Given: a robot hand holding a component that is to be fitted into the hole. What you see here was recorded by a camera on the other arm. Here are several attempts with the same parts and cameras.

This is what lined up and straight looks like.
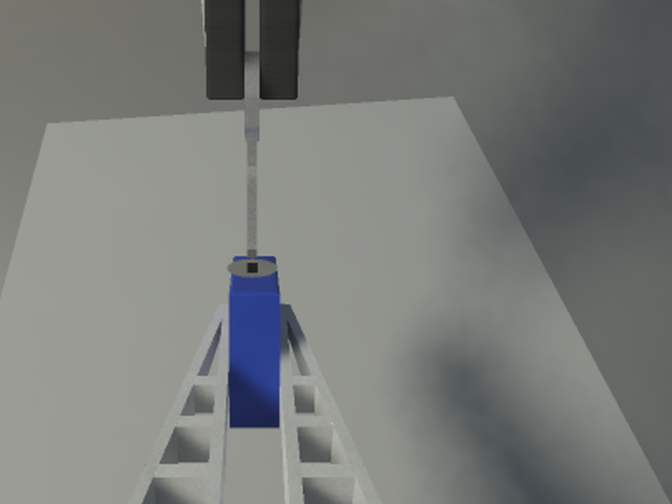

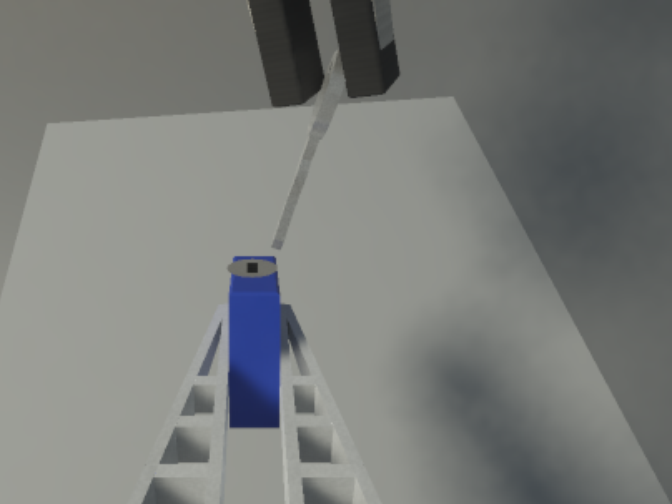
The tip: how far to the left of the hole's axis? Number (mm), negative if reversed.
-6.1

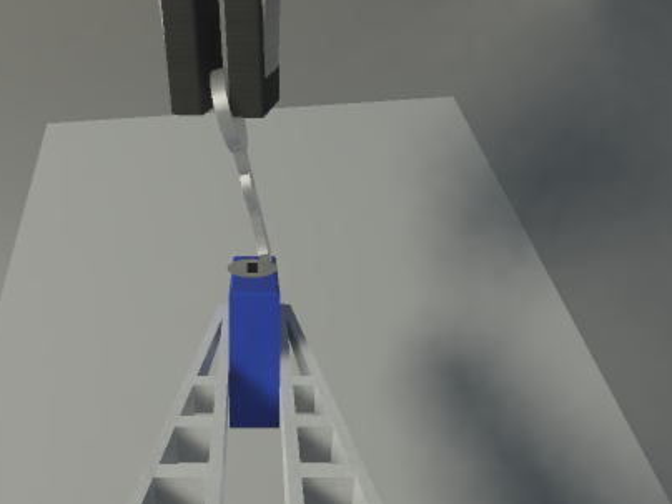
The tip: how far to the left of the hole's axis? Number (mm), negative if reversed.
-3.9

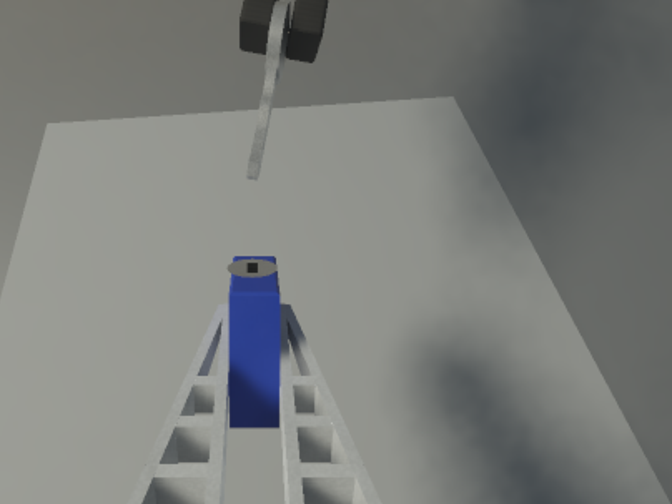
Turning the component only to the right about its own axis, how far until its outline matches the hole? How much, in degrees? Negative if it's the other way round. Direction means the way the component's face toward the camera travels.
5
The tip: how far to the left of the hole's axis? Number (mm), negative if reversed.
0.1
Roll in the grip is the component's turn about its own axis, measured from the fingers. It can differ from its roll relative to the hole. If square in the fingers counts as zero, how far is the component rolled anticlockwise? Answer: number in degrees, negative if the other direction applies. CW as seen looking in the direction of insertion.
-5

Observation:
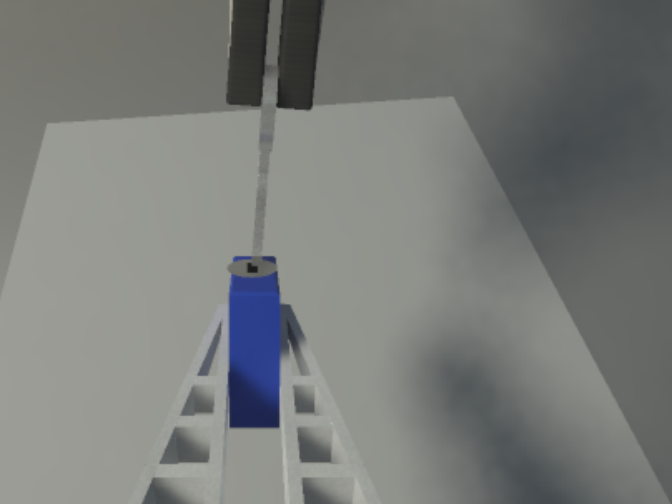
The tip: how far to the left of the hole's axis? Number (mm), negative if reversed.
-1.0

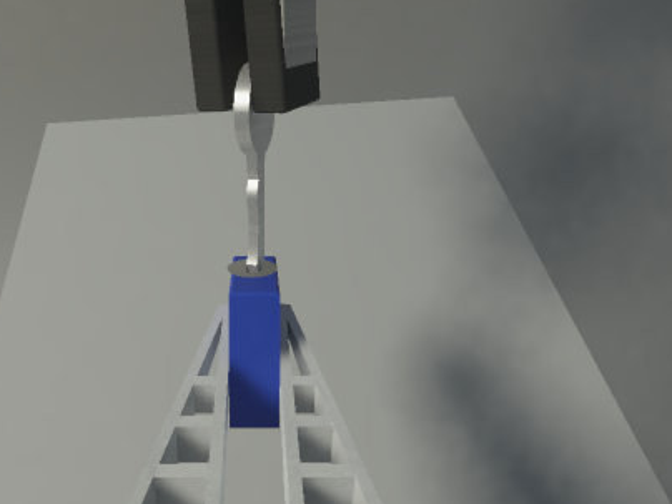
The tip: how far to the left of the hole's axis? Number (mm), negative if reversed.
-0.8

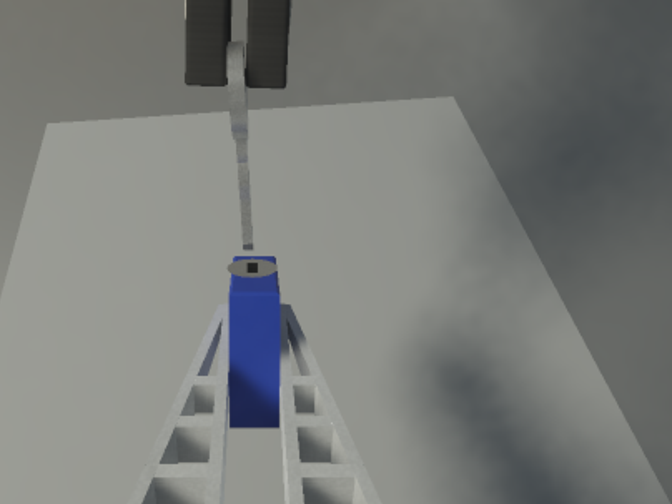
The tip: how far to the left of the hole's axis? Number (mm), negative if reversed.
1.0

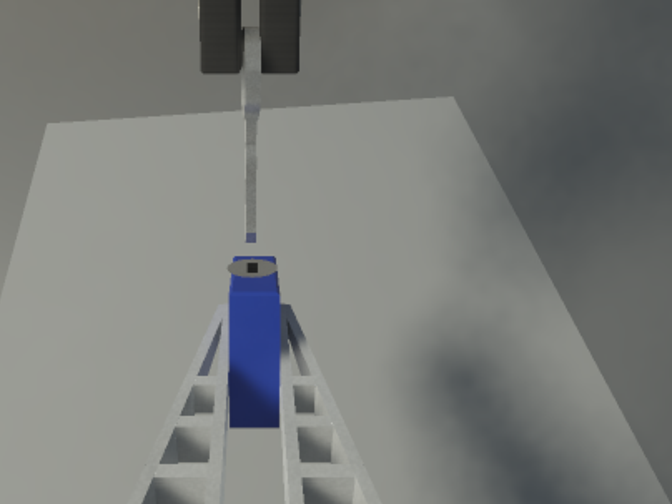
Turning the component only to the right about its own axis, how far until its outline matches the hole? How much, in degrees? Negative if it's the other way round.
-4
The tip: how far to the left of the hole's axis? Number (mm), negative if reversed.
0.5
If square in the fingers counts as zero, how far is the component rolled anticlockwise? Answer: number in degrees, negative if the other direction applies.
4
